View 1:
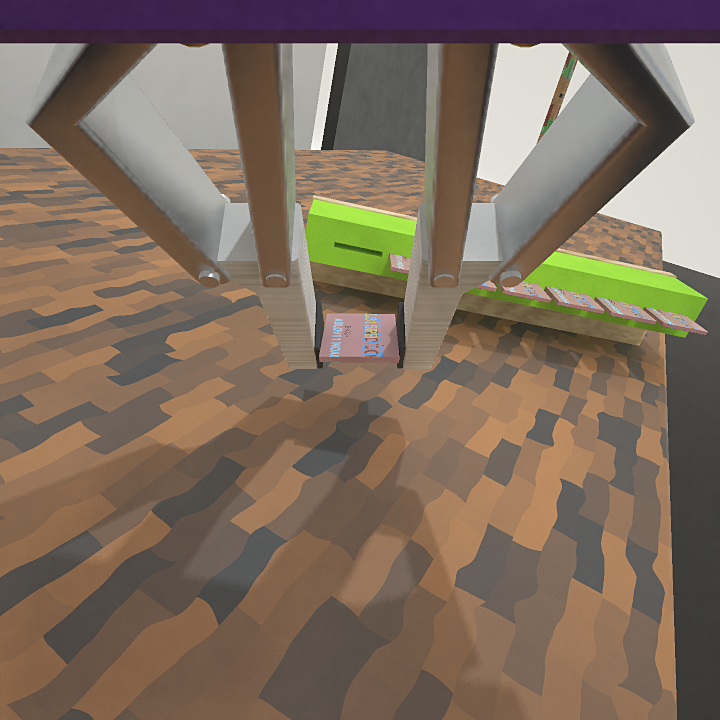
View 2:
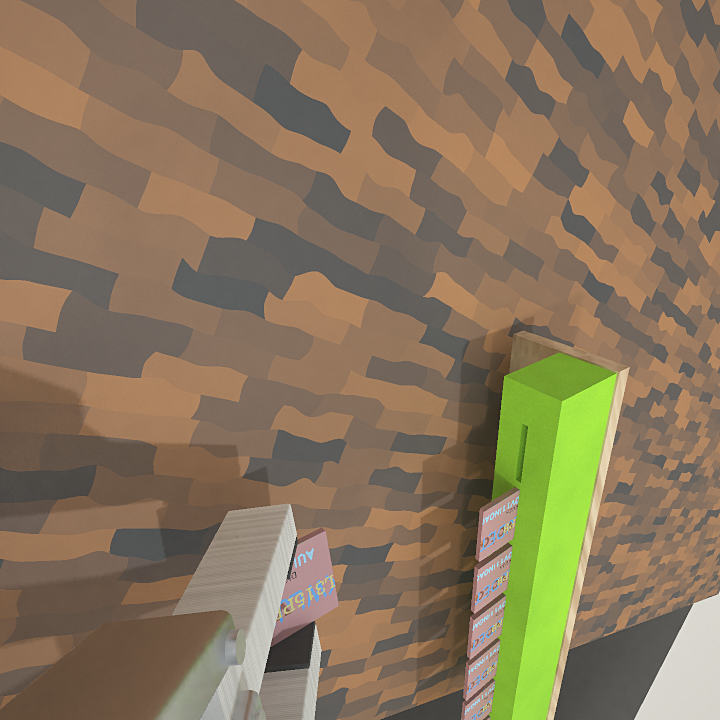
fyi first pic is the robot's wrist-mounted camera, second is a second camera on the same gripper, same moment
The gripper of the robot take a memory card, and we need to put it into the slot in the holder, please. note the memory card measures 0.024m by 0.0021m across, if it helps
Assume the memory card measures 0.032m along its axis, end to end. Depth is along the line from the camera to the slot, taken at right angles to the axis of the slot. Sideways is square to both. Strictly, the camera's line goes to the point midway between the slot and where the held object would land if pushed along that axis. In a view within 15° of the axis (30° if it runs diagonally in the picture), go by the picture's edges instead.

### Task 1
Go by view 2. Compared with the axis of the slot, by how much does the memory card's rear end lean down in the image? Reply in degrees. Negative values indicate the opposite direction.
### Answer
-1
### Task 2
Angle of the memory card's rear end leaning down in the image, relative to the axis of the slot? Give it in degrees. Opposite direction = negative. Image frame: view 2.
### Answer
-1
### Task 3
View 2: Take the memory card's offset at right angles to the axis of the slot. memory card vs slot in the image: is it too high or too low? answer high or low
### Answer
low
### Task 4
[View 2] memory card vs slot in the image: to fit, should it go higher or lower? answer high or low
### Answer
high
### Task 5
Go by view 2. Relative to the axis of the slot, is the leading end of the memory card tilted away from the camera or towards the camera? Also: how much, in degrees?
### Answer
Away, 1°
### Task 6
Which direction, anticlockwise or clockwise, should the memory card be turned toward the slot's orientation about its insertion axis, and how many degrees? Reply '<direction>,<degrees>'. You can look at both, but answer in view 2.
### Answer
clockwise,12
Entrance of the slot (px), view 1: (358, 249)
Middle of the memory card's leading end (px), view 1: (360, 316)
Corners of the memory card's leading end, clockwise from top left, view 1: (327, 313), (394, 313), (394, 319), (327, 318)
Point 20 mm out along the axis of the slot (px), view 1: (358, 262)
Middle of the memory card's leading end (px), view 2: (330, 566)
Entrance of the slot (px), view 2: (521, 453)
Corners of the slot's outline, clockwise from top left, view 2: (521, 423), (528, 426), (520, 482), (515, 479)
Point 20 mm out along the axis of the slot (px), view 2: (483, 475)
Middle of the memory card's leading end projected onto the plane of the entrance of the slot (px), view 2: (523, 457)
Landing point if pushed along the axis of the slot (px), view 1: (360, 248)
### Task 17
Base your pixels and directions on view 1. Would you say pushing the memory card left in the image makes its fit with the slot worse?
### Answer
No
